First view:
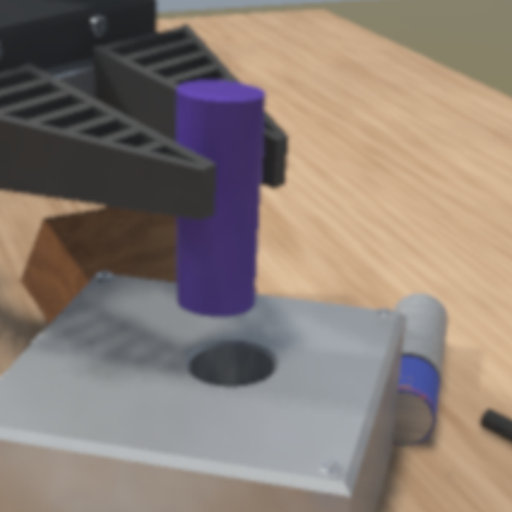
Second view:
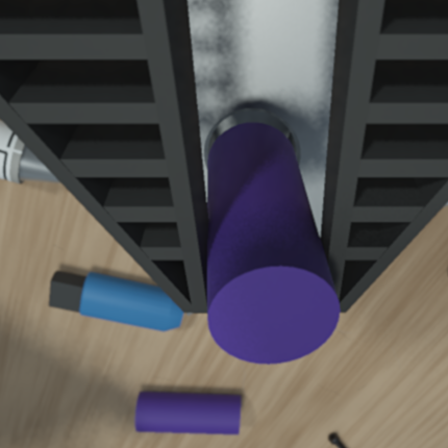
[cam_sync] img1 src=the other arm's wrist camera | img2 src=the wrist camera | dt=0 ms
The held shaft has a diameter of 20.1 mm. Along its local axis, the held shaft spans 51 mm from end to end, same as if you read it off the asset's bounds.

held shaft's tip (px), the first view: (215, 300)
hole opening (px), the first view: (231, 362)
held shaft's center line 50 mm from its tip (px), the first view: (221, 94)
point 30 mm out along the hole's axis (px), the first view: (230, 254)
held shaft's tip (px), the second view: (252, 165)
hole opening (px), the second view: (252, 156)
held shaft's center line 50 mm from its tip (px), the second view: (273, 315)
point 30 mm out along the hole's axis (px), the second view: (253, 219)
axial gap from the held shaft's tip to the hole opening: 15.8 mm
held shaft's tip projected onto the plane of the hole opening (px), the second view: (251, 136)
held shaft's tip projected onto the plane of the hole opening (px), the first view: (216, 355)
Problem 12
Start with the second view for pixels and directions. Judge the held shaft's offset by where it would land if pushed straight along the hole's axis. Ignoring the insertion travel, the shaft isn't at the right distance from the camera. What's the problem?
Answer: It's too close to the camera.
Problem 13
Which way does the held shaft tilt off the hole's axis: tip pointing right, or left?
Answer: left
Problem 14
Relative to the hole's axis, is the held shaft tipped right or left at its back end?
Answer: right
